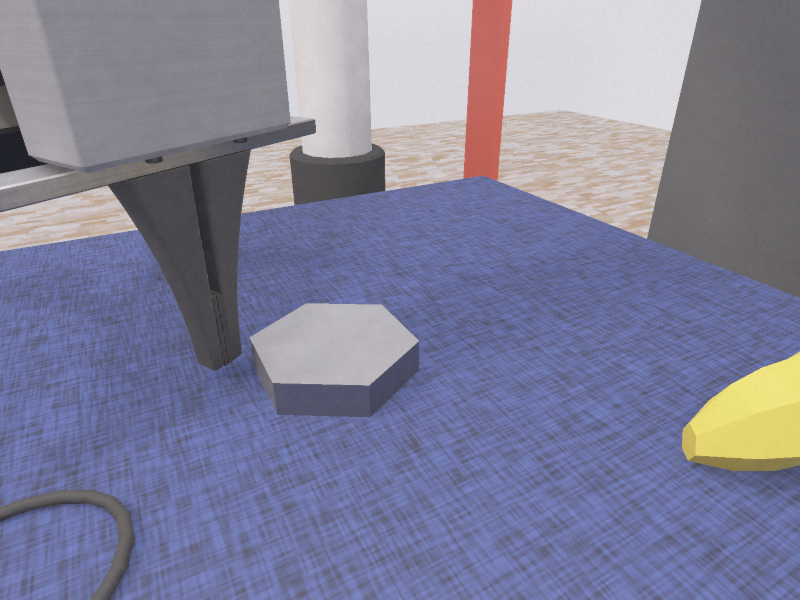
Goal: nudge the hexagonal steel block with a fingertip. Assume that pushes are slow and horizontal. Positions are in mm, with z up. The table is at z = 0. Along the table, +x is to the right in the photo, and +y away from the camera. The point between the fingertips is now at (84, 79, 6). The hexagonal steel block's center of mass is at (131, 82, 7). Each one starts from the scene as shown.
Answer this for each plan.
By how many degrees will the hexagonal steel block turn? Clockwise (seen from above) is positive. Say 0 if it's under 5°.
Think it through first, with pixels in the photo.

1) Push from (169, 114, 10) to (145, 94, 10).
Center of mass: (334, 354)
Path: (423, 309) to (370, 333)
Looking along the push, its line passes 1 mm left of the center of mass.
That leaves almost no lever to turn it.
Answer: 0

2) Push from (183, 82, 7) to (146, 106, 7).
Center of mass: (334, 354)
Path: (460, 353) to (373, 324)
Looking along the push, its line passes 28 mm right of the center of mass.
Pushing on the right turns it counterclockwise.
Answer: -21

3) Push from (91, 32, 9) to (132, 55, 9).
Center of mass: (334, 354)
Path: (198, 434) to (328, 391)
Looking along the push, its line passes 24 mm right of the center of mass.
Pushing on the right turns it counterclockwise.
Answer: -18

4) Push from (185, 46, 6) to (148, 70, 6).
Center of mass: (334, 354)
Path: (478, 413) to (374, 373)
Looking along the push, its line passes 1 mm left of the center of mass.
That leaves almost no lever to turn it.
Answer: 0

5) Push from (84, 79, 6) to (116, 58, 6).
Center of mass: (334, 354)
Path: (220, 360) to (290, 391)
Looking along the push, its line passes 28 mm right of the center of mass.
Pushing on the right turns it counterclockwise.
Answer: -21
